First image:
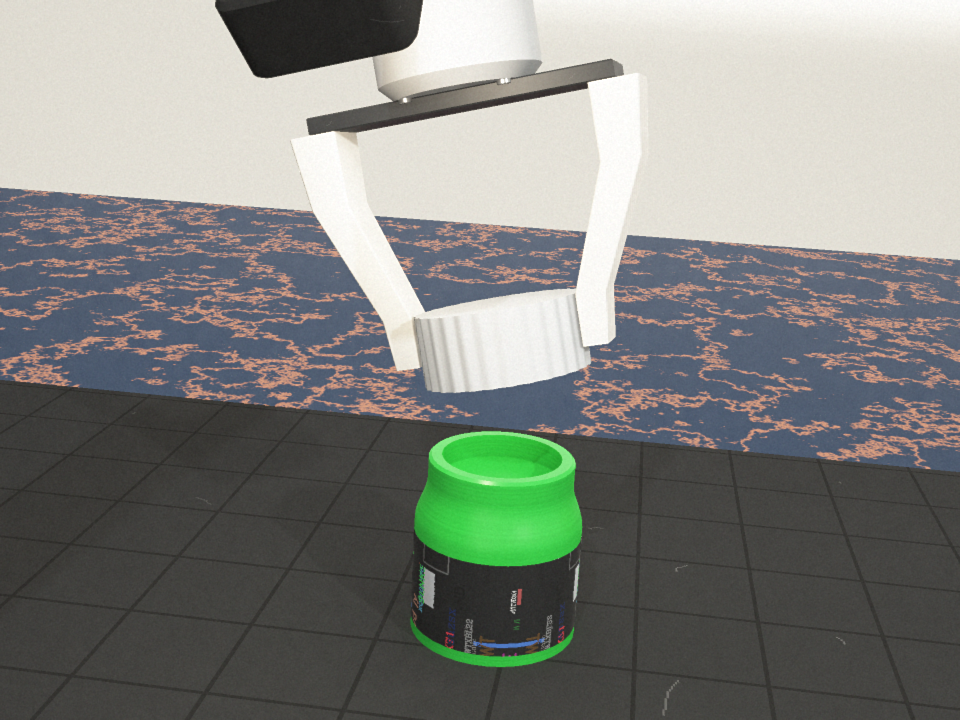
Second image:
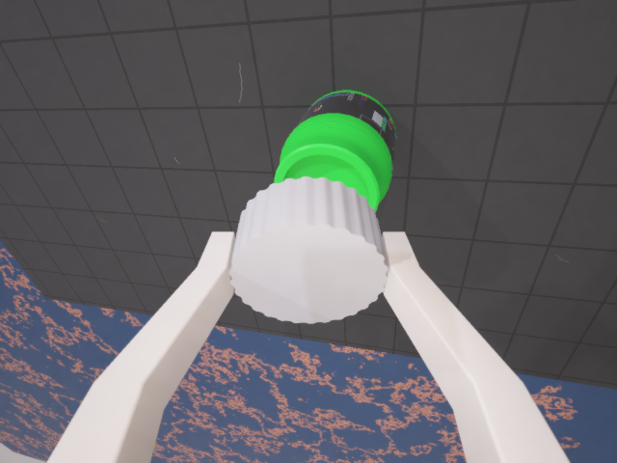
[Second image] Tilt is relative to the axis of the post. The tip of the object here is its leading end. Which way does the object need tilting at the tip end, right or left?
Right
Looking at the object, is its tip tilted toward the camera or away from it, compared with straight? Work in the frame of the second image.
toward
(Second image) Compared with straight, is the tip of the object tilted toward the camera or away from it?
The tip is tilted 1.7° toward the camera.
